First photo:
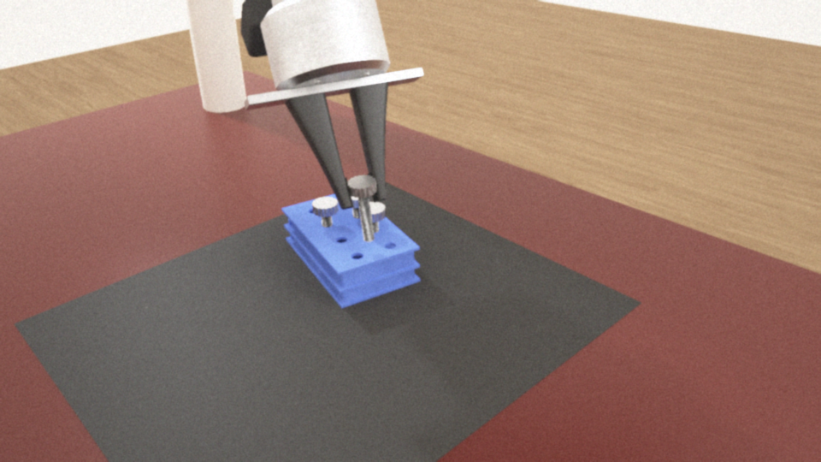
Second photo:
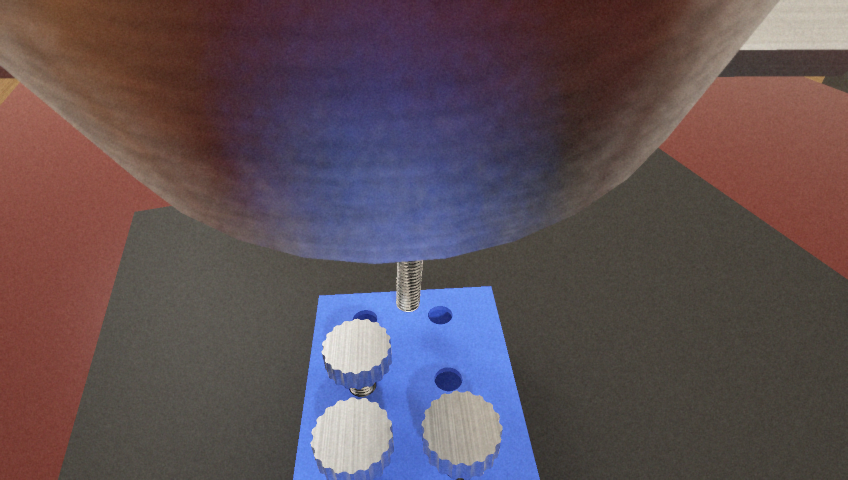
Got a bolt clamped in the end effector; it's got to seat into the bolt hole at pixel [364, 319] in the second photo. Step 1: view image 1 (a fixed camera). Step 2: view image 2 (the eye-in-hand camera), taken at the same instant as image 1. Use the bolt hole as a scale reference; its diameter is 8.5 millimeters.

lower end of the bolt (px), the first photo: (369, 239)
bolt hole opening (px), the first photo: (390, 245)
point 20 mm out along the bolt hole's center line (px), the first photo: (388, 221)
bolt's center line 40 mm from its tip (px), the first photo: (362, 189)
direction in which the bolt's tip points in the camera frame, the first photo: [0.08, 0.84, 0.54]
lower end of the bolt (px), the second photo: (407, 304)
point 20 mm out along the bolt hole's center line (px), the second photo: (359, 277)
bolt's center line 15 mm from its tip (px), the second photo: (409, 270)
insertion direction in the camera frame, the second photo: [0.01, 0.78, 0.63]
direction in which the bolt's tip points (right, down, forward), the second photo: [-0.06, 0.79, 0.62]
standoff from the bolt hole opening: 8.8 mm
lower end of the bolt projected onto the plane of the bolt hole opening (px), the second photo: (408, 322)
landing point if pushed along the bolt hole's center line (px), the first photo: (369, 250)
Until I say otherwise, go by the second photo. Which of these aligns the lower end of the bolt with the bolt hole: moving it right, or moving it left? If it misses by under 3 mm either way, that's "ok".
left
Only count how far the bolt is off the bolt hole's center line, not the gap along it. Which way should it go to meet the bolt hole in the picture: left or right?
Left
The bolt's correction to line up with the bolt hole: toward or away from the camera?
Away
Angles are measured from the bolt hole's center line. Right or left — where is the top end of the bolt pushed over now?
It is pushed over to the right.
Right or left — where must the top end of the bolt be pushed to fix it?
It must be pushed to the left.
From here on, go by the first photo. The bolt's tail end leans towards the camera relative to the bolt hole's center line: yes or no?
yes
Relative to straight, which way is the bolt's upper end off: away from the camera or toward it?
Its upper end is off toward the camera.
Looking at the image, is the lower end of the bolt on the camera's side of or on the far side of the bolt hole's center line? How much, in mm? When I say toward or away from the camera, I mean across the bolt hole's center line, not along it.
camera's side, 4.3 mm
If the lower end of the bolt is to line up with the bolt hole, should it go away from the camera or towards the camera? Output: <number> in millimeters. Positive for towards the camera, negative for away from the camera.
-4.3
